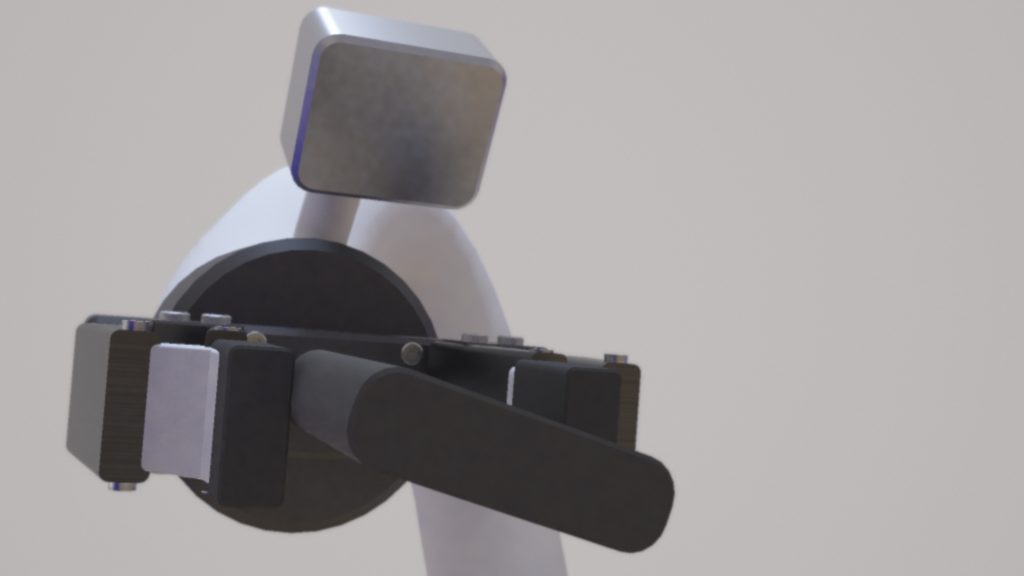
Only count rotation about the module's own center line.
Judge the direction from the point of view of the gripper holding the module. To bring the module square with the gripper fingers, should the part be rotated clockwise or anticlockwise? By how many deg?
16 deg clockwise
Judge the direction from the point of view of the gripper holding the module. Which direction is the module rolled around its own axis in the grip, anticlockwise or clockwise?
anticlockwise
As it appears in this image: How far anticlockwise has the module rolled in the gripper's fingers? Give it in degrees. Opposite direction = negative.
-16
